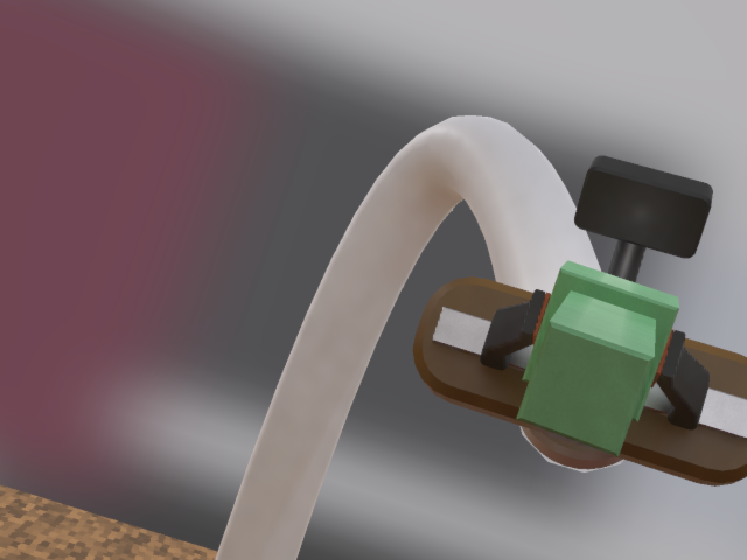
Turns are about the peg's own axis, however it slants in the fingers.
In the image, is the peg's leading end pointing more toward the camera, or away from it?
toward
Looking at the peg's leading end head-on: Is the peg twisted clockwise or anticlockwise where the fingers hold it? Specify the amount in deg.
clockwise, 3°
